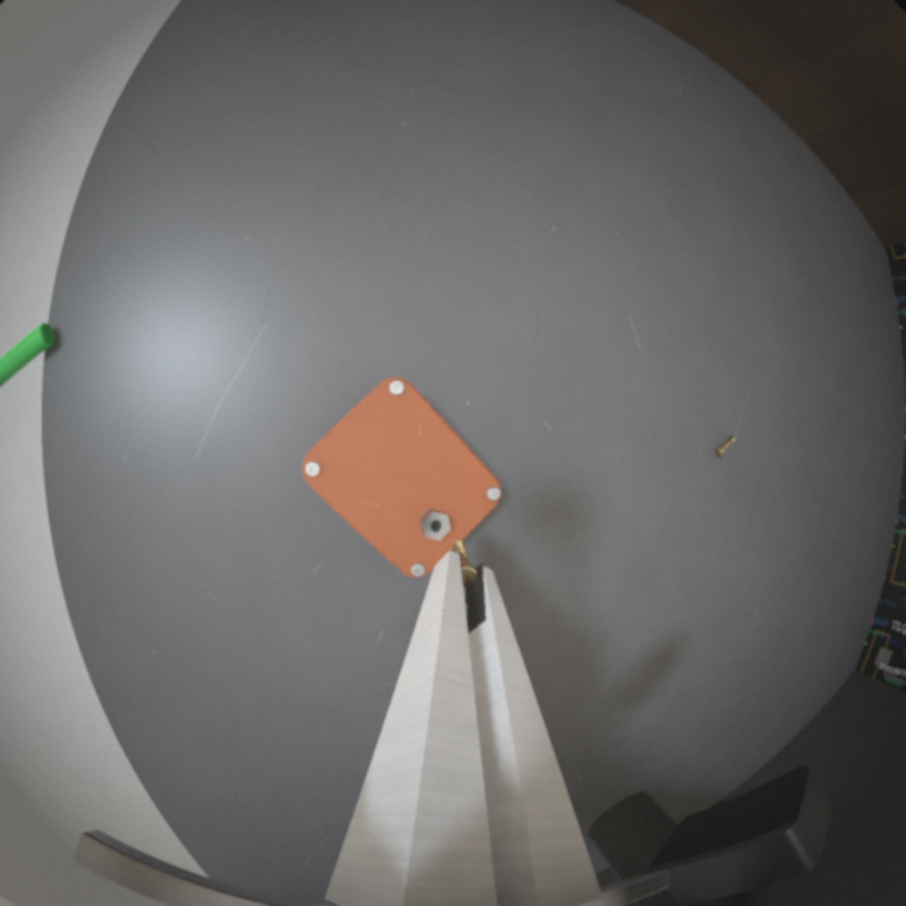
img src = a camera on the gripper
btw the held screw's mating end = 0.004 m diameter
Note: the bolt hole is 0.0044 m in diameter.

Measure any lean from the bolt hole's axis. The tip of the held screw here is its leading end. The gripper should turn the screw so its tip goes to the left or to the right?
So the tip goes to the left.
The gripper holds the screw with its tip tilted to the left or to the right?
The tip is tilted to the right.
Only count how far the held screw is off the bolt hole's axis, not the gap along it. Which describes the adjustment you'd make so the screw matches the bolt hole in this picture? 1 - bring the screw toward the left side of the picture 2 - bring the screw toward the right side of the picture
1
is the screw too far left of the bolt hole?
no
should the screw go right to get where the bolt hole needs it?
no
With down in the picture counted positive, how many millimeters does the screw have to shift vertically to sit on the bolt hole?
-2.4 mm
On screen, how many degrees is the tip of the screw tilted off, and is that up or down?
11°, up
